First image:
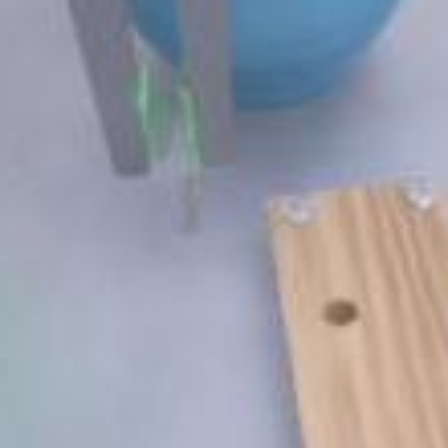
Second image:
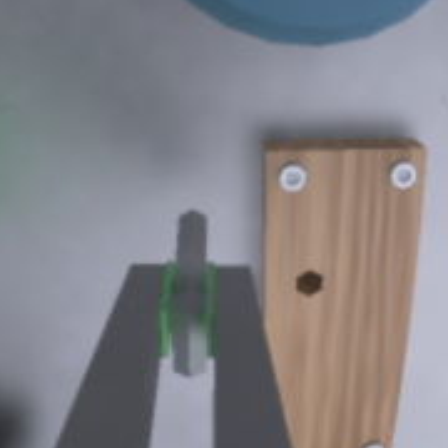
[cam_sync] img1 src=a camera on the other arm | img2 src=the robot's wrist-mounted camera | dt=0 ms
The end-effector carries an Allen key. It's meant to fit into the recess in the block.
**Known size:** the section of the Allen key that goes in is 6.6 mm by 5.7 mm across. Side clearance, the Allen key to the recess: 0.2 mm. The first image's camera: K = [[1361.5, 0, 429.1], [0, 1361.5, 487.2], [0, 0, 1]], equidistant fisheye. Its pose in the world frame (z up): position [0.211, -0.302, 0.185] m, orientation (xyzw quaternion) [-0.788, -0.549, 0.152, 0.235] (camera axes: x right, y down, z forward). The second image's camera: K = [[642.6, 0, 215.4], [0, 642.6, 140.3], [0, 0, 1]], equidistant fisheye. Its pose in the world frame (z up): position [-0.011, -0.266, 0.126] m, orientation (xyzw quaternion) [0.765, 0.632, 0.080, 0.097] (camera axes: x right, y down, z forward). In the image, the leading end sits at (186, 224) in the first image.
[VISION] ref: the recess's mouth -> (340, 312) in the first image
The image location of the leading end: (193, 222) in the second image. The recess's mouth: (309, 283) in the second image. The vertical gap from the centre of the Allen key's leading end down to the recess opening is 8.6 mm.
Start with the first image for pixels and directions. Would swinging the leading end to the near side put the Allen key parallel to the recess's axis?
Yes

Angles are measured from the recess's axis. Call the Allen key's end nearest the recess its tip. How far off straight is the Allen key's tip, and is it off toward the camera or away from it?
9°, away from the camera

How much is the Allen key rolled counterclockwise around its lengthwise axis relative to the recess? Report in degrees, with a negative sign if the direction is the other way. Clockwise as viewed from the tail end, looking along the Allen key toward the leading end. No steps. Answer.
-1

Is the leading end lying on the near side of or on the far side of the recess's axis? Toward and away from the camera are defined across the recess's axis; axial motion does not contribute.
Far side

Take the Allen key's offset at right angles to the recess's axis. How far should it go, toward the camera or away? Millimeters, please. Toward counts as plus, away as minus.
+18.4 mm
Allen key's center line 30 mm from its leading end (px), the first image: (168, 120)
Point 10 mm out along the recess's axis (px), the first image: (338, 276)
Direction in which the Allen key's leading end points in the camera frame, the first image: [-0.05, 0.41, 0.91]
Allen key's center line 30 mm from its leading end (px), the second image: (189, 314)
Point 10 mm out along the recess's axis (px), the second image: (315, 304)
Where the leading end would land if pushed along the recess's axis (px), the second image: (194, 207)
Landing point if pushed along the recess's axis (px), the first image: (191, 255)

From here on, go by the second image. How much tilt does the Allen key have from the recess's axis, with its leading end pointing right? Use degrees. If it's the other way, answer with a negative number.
1
